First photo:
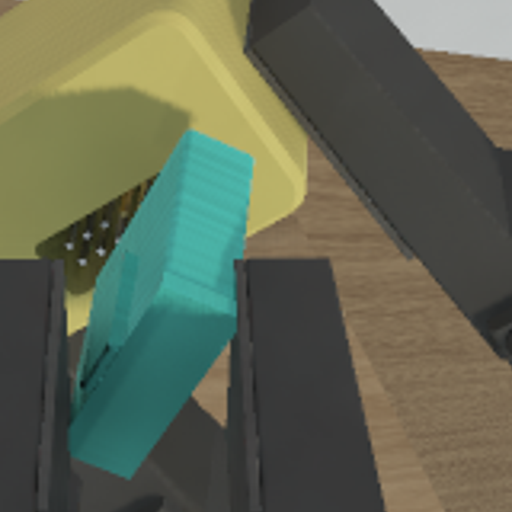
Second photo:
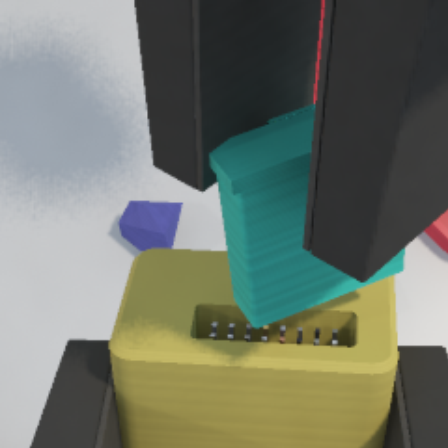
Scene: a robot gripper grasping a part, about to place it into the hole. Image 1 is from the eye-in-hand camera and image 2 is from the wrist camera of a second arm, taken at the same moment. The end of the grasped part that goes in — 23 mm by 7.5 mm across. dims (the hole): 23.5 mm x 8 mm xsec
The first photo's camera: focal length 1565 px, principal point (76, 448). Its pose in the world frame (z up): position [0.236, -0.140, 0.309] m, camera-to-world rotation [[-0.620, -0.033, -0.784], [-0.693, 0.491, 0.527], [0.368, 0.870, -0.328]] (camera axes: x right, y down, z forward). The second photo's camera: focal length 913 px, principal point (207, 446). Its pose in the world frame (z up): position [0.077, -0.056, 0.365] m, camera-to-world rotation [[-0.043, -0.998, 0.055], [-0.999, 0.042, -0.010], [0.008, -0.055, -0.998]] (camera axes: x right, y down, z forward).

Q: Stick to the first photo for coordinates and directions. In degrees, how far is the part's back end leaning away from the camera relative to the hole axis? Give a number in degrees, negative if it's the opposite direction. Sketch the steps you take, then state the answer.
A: If it were straight, the part would be seen about 32° from end-on
It's seen about 40° from end-on
Its back end leans 40 - 32 = 8° farther from the camera, so its leading end points closer to the camera
Answer: 8

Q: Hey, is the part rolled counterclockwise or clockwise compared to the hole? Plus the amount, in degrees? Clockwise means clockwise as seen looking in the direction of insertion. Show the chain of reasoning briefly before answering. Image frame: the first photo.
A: Across its leading end, its midline runs from (138, 207) to (204, 235)
Matched to the hole, that would run from (150, 196) to (192, 245)
So it's rolled about 29° counterclockwise
Answer: counterclockwise, 29 deg

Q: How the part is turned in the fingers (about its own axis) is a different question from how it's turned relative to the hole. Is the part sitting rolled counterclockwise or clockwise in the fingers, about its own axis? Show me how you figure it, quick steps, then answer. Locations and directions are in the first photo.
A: Across its leading end, its midline runs from (138, 207) to (204, 235)
Square in the fingers, that would run from (135, 218) to (208, 223)
So it's rolled about 25° clockwise
Answer: clockwise

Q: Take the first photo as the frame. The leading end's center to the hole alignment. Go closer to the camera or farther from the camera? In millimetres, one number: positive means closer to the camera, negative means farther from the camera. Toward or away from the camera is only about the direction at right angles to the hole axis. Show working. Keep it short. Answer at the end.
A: The first photo: leading end at (171, 221), hole at (138, 224)
The second photo: leading end at (318, 285), hole at (274, 324)
Let g be the gap along the axis, d the offset away from the first photo's camera, and s the offset to the right in the first photo
s ≈ 3.4 mm
In the first photo it looks -0.9 mm out along the axis: 0.54 g + 0.84 d - 0.02 s = -0.9
In the second photo it looks 5.7 mm out along the axis: 0.78 g - 0.45 d - 0.44 s = 5.7
Solving: g = 6.3 mm, d = -5.0 mm
Answer: -5.0

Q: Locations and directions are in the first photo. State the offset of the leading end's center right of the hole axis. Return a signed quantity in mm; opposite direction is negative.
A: 3.4

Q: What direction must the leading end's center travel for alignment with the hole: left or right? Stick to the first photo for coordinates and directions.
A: left
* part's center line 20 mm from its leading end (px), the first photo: (149, 357)
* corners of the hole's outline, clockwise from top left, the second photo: (196, 303), (357, 311), (357, 347), (189, 338)
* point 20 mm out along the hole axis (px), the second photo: (279, 202)
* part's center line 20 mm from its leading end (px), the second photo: (313, 160)
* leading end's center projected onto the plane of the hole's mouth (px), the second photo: (315, 321)
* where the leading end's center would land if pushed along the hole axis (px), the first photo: (176, 189)

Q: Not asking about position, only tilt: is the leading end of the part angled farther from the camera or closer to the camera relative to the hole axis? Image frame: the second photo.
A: farther
